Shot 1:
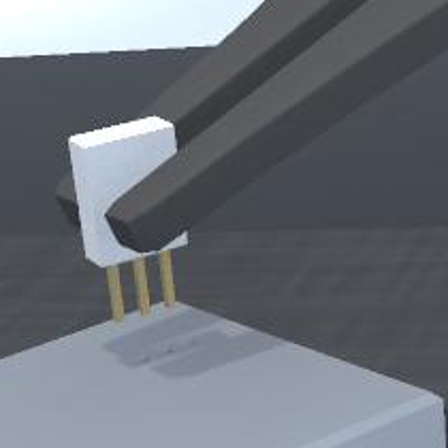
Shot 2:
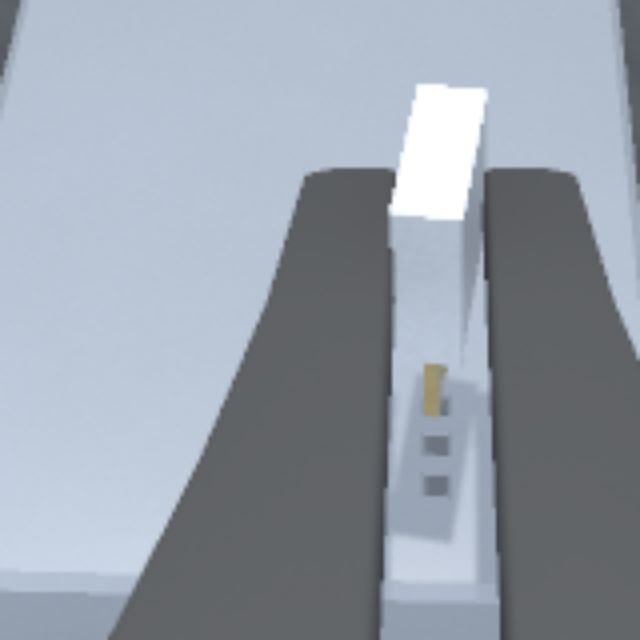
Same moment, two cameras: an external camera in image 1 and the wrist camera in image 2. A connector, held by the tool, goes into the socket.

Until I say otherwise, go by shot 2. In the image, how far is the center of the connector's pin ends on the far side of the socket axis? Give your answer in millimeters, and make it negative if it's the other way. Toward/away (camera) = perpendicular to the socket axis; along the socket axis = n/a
2

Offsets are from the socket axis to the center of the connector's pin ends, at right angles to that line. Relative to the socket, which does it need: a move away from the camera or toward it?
toward

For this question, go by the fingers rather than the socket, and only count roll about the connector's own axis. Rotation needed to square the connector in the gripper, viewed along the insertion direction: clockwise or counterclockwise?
Counterclockwise

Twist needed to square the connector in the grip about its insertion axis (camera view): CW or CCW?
CCW

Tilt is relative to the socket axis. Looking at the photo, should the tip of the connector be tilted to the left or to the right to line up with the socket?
To the left.

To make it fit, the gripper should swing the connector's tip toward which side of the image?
Left

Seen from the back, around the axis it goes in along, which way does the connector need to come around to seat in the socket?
Counterclockwise

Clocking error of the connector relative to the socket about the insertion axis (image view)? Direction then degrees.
CW 8 deg
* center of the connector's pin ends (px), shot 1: (145, 313)
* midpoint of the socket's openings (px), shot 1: (166, 350)
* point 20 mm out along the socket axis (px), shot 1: (142, 193)
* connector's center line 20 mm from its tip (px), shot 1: (123, 152)
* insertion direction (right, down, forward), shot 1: [0.11, 0.84, 0.52]
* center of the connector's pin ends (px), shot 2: (439, 371)
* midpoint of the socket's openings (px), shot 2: (437, 443)
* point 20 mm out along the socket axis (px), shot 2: (451, 262)
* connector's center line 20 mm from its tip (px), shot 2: (439, 176)
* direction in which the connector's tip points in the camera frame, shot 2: [0.00, 0.70, 0.71]
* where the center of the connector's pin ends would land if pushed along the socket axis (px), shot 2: (436, 418)
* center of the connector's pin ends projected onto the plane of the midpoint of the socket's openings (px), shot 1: (151, 356)

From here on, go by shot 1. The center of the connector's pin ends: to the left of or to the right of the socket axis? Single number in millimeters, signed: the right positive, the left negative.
-2

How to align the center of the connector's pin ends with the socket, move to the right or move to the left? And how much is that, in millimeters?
right, 2 mm
